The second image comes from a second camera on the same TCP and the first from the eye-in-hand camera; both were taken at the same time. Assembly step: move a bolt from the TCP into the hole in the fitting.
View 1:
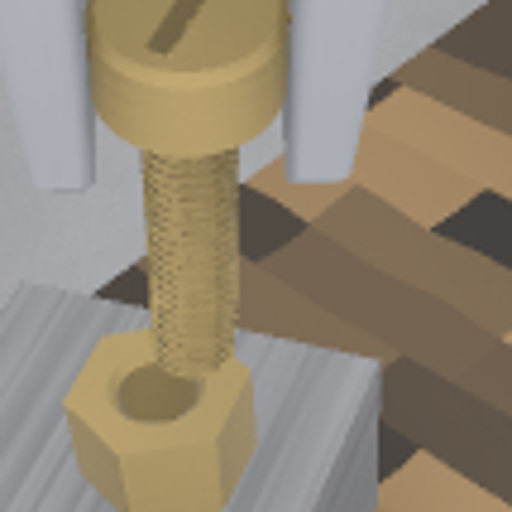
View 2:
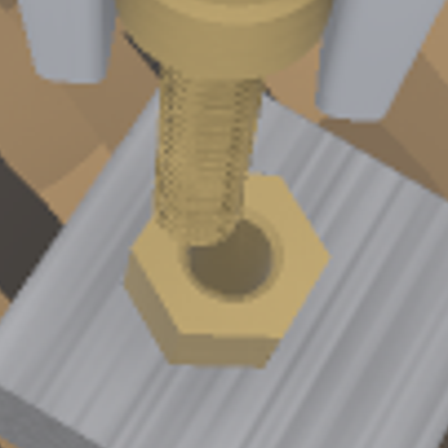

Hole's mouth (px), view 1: (156, 386)
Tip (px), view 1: (193, 347)
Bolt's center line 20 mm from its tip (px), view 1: (190, 194)
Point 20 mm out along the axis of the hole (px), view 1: (132, 227)
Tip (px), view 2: (197, 210)
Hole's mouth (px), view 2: (231, 252)
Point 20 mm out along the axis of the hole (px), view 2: (267, 167)
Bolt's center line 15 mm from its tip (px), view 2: (207, 119)
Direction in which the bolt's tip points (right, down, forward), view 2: [-0.06, 0.39, 0.92]
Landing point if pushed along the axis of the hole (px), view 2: (189, 234)
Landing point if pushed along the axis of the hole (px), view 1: (199, 392)

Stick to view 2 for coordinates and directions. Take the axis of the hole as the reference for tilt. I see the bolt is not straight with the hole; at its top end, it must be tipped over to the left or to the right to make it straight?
It must be tipped to the right.

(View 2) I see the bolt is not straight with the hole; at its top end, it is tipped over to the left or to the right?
It is tipped to the left.

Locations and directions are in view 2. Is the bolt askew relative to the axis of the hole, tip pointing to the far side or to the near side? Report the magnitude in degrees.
5° to the near side

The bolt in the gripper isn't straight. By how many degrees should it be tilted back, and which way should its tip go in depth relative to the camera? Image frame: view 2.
5°, tip away from the camera

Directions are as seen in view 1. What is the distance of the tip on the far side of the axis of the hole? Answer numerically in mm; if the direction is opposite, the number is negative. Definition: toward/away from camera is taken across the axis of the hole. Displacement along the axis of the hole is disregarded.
-2
